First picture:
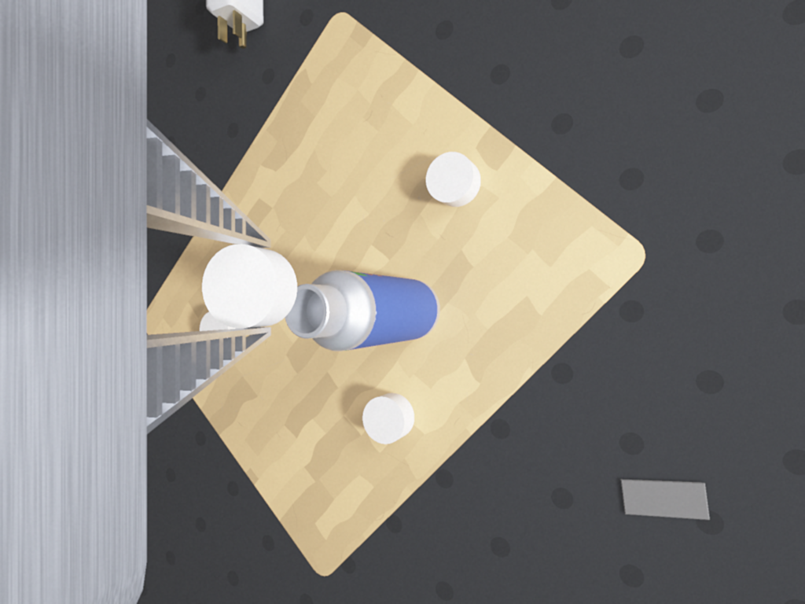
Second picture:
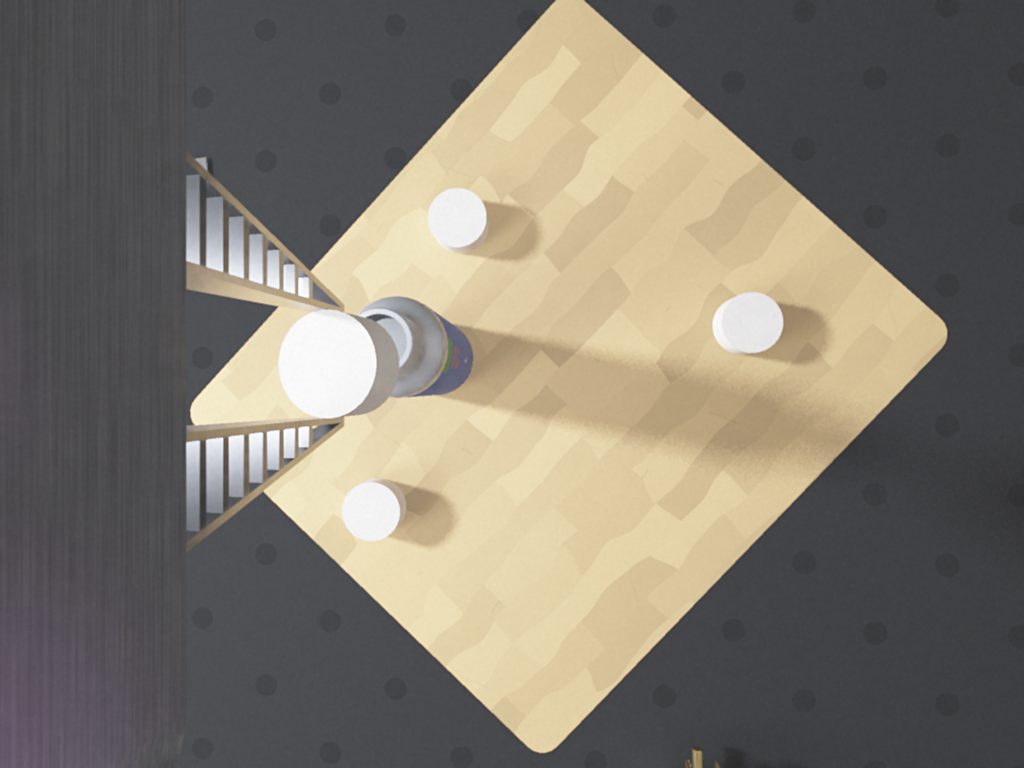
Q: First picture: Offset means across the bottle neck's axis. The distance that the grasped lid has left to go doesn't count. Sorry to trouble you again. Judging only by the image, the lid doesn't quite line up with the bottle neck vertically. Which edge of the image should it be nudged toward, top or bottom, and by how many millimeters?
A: Bottom, 8.1 mm

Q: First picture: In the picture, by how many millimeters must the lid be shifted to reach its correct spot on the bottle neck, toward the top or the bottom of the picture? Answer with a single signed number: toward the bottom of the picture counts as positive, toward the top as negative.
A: +8.1 mm

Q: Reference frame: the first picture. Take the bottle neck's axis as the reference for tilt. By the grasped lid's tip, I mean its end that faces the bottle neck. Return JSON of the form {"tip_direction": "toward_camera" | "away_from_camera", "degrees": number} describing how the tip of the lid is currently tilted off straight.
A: {"tip_direction": "away_from_camera", "degrees": 11}

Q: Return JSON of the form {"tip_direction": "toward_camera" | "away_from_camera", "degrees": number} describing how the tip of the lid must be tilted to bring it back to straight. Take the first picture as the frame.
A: {"tip_direction": "toward_camera", "degrees": 11}
